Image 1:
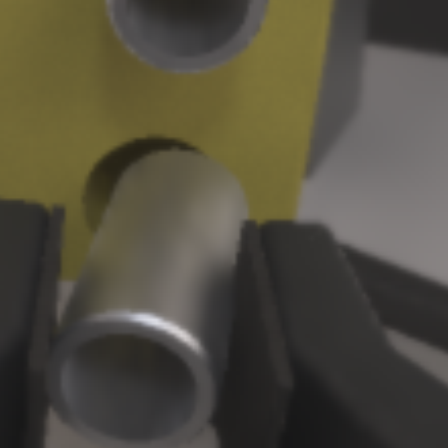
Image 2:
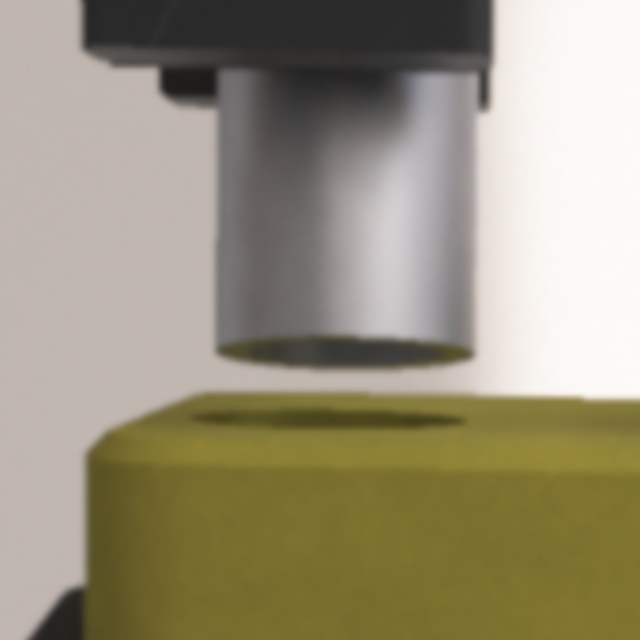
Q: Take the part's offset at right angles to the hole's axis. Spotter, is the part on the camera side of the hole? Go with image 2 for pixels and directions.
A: Yes

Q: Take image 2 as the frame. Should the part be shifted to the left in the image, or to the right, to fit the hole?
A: It should be shifted to the left.

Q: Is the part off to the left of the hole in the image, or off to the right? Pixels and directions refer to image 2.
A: It's off to the right.

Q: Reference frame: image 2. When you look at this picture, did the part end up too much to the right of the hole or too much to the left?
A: right

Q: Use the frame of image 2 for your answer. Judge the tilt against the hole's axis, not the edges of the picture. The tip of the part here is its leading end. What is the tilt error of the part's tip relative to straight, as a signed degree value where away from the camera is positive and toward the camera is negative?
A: -10°
